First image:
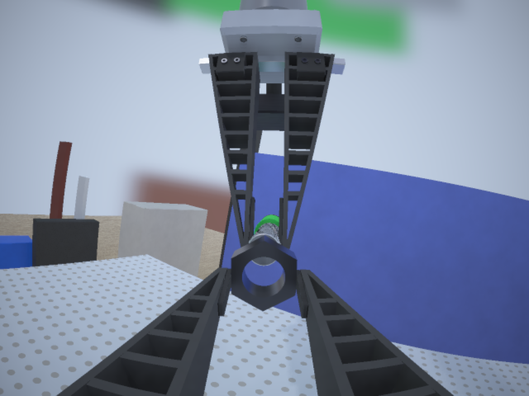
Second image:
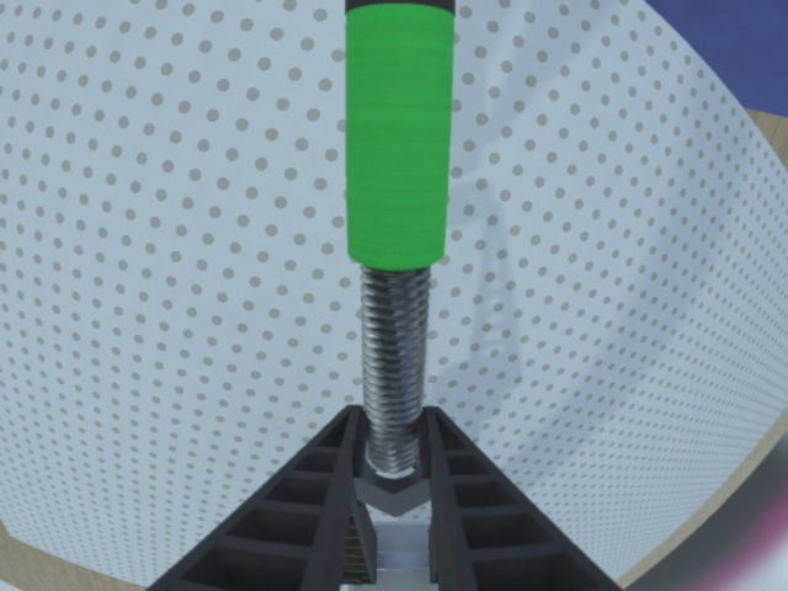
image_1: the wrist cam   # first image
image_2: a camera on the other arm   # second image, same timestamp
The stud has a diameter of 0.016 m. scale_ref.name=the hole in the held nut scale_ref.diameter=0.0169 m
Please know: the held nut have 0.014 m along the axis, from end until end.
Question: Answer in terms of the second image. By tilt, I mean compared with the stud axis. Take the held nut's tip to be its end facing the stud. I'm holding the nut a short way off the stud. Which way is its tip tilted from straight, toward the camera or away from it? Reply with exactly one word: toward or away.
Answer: toward

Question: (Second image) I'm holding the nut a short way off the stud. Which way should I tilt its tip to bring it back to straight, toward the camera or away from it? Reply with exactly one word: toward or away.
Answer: away

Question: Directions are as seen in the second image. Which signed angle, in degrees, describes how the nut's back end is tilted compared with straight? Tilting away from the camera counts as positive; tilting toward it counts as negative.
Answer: +2°

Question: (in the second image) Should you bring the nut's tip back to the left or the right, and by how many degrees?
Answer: The right, 3°

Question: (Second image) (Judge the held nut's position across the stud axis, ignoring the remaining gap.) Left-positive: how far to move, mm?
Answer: 0.7 mm

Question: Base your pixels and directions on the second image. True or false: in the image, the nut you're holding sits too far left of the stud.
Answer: False

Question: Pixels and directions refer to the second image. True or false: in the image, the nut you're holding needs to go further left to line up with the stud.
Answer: True

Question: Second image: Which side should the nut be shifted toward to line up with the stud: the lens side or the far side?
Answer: the lens side

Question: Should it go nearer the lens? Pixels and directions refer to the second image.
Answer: Yes

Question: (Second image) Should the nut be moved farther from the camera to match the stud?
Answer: No
